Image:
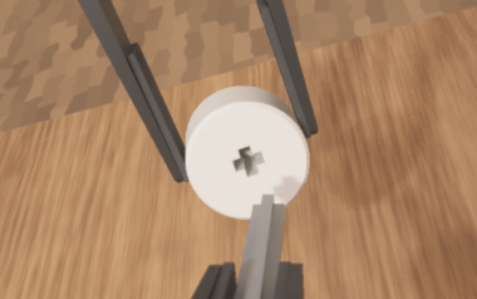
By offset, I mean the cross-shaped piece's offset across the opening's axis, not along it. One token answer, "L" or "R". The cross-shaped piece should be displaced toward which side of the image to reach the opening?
L

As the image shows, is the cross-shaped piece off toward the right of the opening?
Yes

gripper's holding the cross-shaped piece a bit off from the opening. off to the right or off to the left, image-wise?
to the right

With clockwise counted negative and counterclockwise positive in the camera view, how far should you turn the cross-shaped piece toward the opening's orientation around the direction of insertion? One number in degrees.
+14.4°

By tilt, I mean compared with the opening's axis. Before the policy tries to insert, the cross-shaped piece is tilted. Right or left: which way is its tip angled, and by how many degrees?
Right, 8.0 degrees

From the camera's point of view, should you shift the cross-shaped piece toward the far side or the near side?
The near side

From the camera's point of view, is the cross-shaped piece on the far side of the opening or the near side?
The far side

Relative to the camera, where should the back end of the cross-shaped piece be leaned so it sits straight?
Away from the camera
